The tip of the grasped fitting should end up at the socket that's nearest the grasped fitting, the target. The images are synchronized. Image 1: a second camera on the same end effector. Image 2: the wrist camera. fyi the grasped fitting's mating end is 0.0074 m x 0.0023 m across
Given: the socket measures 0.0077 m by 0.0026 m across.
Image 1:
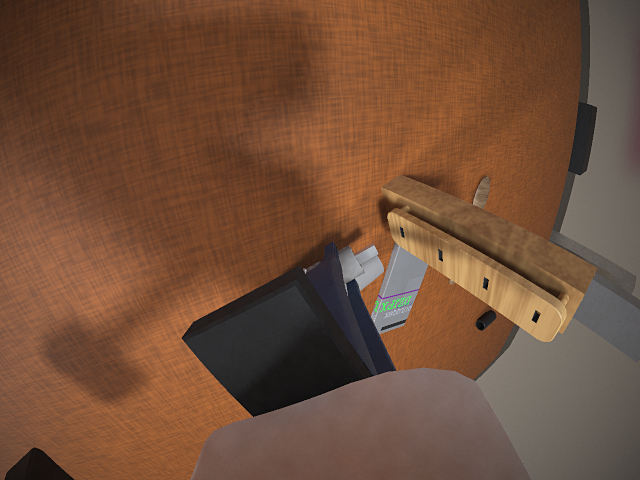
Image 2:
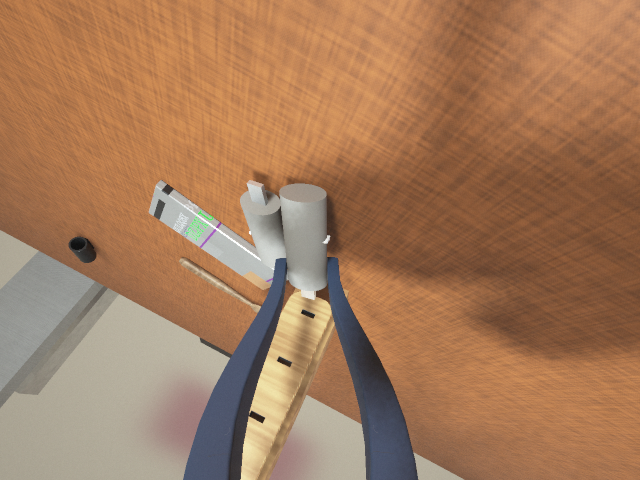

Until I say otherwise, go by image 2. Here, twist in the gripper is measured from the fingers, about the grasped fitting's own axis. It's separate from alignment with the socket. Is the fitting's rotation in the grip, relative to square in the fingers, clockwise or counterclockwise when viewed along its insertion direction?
Clockwise

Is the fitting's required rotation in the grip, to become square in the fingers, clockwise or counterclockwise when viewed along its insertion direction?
Counterclockwise

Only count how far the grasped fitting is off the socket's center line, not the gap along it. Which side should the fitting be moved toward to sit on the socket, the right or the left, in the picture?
left

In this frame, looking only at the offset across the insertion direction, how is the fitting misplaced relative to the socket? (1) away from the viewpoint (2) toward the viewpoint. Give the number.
1

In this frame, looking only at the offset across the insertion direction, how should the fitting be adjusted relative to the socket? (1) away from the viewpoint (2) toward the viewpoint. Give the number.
2

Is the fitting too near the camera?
No

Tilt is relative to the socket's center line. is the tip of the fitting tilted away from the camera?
no

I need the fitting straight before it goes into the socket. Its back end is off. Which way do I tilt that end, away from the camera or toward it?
Toward the camera.
